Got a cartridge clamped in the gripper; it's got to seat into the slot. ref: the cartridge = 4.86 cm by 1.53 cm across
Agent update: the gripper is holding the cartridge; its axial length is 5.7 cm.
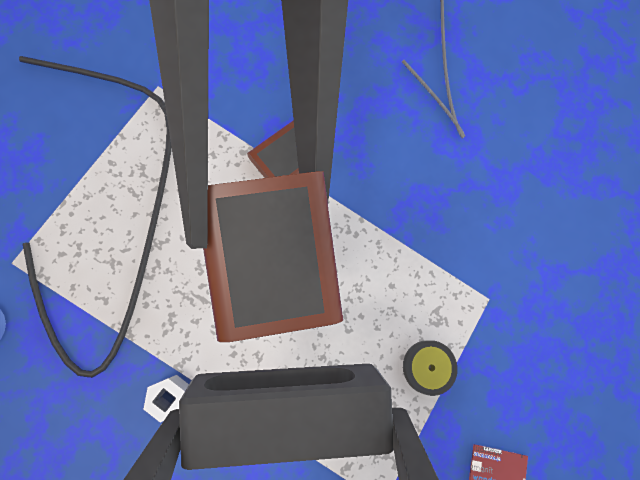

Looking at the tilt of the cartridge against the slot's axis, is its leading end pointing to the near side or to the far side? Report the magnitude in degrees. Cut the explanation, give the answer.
Far side, 2.9°
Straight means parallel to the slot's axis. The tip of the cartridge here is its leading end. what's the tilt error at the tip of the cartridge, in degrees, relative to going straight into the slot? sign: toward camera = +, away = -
-2.9°
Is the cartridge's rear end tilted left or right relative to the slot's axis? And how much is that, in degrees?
Left, 6.0°
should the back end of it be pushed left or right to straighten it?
right
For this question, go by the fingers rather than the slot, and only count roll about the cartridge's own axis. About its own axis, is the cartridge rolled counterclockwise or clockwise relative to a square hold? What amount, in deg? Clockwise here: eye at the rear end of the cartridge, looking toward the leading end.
Clockwise, 25.2°
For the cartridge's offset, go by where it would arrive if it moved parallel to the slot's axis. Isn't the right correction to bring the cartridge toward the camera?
Yes
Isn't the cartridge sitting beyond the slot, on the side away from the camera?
Yes
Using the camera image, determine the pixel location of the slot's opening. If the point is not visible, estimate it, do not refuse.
(280, 378)
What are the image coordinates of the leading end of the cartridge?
(281, 328)
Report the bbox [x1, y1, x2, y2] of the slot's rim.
[204, 368, 354, 390]
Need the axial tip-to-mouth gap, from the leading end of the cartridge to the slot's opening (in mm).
14 mm
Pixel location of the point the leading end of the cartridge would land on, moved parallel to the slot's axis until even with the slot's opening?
(282, 365)
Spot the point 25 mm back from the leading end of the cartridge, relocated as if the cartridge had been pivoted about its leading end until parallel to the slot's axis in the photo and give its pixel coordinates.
(278, 263)
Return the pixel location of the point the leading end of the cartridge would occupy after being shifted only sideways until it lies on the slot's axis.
(279, 337)
